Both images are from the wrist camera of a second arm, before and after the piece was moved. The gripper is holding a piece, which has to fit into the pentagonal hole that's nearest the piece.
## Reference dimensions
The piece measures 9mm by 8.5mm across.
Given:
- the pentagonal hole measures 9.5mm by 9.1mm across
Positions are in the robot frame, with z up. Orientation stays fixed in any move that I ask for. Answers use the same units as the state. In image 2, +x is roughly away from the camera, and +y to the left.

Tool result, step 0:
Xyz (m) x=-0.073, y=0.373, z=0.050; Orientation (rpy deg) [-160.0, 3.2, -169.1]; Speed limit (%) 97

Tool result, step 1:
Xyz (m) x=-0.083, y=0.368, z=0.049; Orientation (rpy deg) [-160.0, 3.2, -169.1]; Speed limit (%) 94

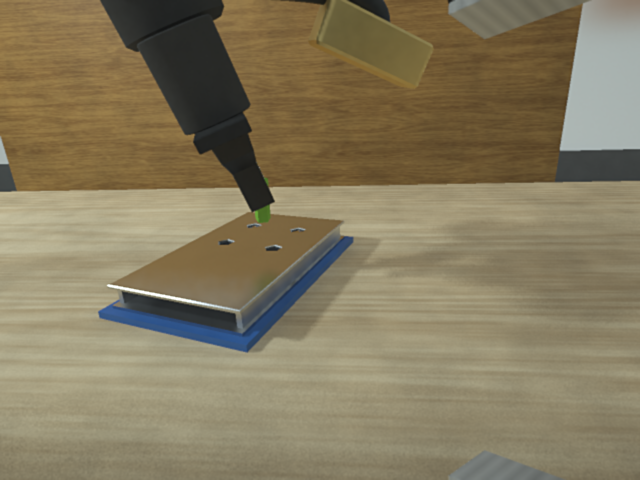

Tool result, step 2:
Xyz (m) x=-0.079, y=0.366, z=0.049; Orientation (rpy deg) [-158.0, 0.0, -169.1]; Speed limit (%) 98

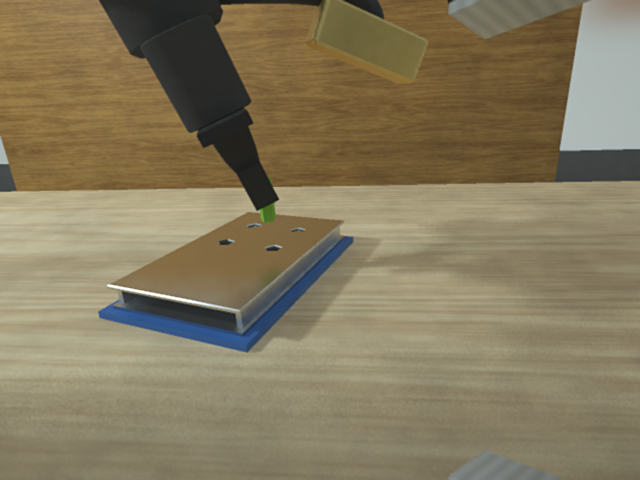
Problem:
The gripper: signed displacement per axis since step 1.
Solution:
x=0.004, y=-0.002, z=0.000
